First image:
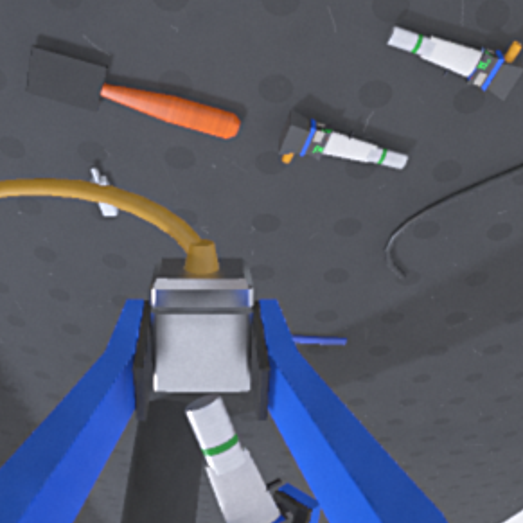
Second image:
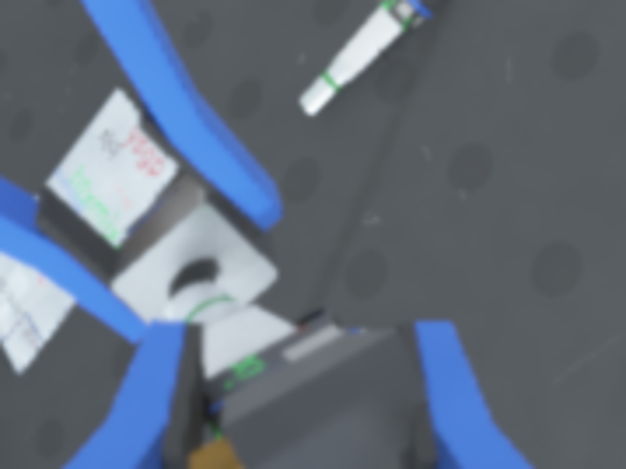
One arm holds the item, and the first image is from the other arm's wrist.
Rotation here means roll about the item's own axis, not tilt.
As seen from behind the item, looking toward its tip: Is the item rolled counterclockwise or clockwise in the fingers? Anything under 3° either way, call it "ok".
counterclockwise
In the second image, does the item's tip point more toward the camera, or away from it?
away
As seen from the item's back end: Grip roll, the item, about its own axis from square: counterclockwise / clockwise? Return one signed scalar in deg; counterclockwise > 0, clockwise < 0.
+26
